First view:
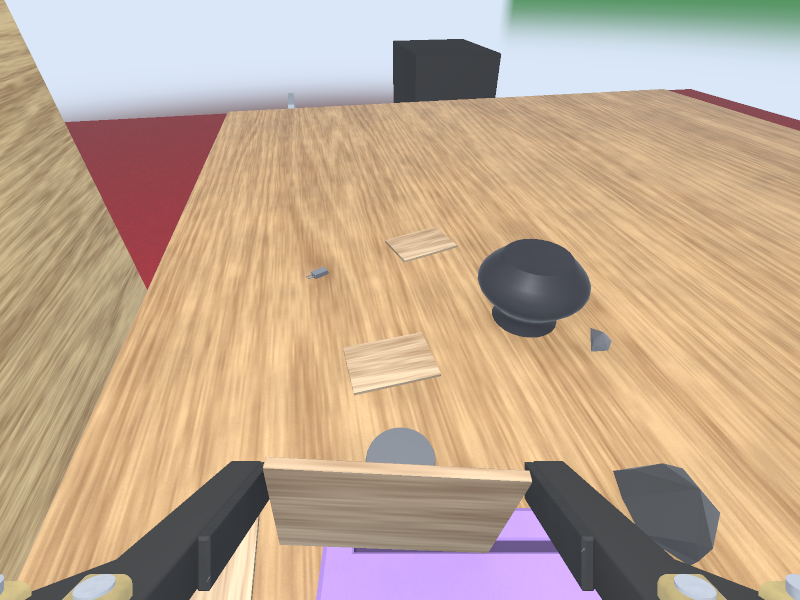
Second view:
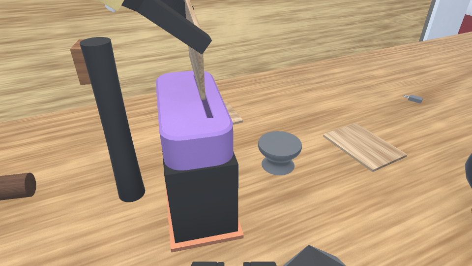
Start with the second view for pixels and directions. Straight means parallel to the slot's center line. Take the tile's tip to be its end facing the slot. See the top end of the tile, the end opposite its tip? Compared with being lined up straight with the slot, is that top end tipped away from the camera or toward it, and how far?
Toward the camera, 6 degrees.
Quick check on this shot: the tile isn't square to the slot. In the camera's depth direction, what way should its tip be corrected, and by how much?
Toward the camera, 6°
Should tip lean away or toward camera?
toward
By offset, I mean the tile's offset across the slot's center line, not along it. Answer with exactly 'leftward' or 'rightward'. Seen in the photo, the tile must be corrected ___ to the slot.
rightward
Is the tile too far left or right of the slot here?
left
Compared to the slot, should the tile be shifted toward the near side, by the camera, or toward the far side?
Toward the near side, 21.8 mm.
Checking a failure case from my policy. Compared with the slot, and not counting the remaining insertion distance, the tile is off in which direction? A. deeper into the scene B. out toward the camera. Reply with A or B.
A
